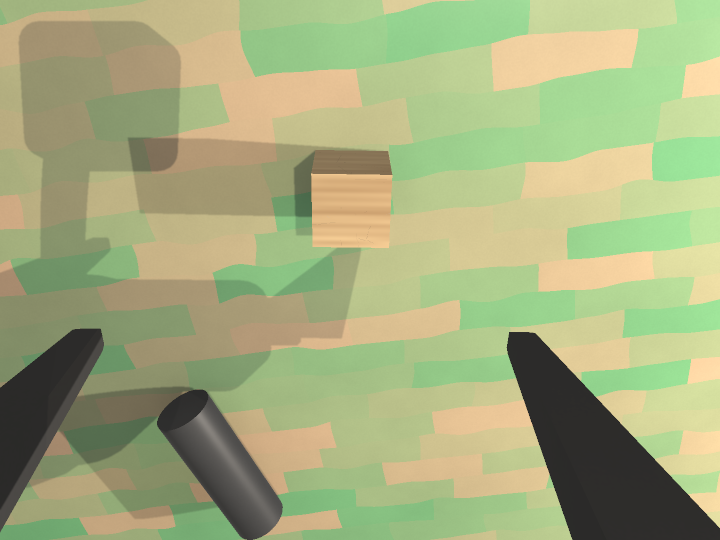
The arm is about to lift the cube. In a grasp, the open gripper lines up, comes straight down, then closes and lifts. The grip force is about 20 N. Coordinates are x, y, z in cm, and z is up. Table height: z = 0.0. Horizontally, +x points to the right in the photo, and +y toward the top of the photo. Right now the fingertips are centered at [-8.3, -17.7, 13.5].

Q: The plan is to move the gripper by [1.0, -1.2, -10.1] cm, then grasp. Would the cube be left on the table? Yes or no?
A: Yes

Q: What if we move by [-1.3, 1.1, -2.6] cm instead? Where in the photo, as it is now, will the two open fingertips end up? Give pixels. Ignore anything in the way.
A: [80, 246] and [442, 250]

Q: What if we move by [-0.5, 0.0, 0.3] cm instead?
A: [76, 344] and [490, 347]
